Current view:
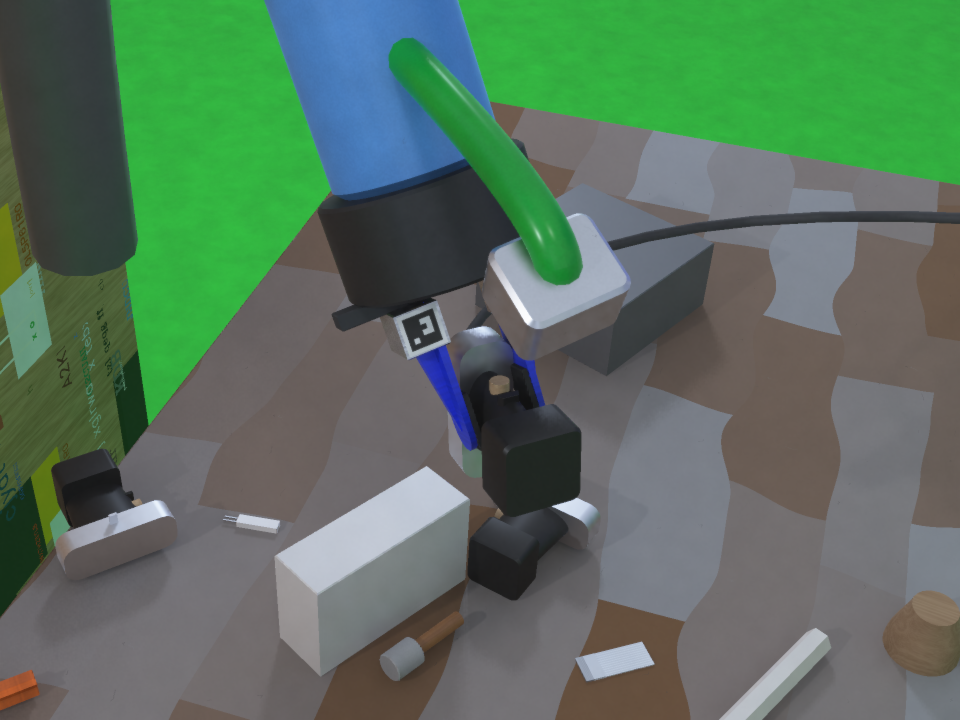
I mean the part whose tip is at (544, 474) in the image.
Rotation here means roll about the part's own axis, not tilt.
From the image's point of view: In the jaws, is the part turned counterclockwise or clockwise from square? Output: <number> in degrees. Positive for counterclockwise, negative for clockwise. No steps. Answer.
-11
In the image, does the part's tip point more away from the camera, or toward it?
Toward
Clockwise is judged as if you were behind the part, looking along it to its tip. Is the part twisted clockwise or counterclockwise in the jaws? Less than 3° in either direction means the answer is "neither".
Counterclockwise
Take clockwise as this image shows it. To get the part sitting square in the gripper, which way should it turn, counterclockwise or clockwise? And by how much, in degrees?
Counterclockwise, 11°
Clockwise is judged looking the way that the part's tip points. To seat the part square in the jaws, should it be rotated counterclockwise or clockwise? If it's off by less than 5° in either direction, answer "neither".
Clockwise
